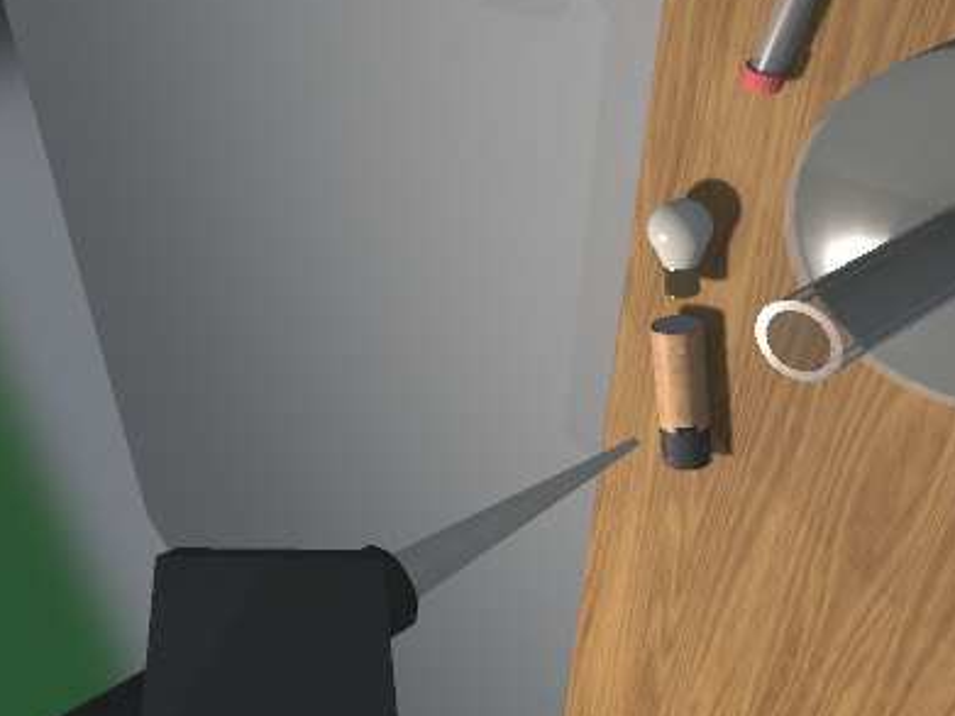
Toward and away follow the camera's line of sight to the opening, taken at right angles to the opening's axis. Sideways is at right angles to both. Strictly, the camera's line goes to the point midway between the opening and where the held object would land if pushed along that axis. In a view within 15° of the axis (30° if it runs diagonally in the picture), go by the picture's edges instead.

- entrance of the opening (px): [797, 341]
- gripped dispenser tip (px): [636, 441]
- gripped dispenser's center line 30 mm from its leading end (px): [449, 550]
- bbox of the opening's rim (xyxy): [765, 310, 831, 371]
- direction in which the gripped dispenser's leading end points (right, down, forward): [0.86, -0.37, 0.35]
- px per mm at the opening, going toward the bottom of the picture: 7.6
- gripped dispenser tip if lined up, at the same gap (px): [631, 437]
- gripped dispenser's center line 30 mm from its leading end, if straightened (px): [449, 550]
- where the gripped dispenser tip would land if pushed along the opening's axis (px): [802, 345]
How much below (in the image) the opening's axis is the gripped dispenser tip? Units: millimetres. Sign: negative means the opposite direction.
0.8
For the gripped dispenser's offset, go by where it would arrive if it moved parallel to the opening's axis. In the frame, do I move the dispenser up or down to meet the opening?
up
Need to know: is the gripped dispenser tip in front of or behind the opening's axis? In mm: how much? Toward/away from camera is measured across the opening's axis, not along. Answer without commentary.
in front, 0.2 mm
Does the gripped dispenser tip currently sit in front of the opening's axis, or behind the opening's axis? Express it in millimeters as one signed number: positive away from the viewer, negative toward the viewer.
-0.2
